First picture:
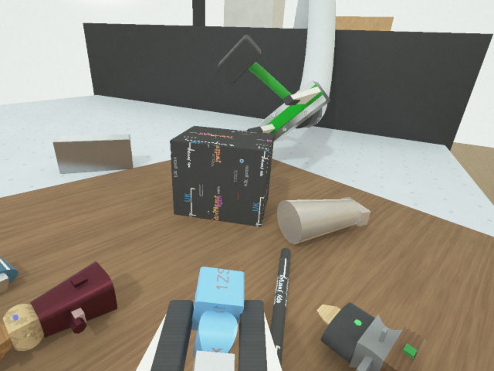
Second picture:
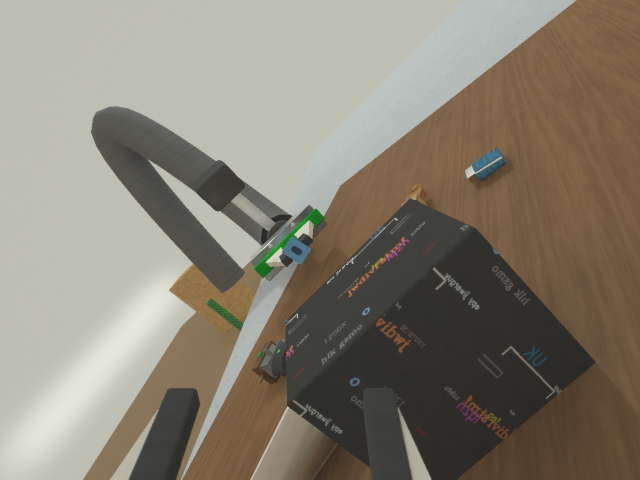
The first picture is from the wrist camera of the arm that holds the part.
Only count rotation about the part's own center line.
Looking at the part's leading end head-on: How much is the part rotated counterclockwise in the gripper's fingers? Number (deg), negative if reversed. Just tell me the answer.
12.1

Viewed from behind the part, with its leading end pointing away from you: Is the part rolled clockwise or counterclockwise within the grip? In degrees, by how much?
12.1 degrees clockwise

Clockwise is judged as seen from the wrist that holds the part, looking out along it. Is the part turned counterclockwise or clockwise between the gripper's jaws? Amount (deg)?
12.1 degrees clockwise
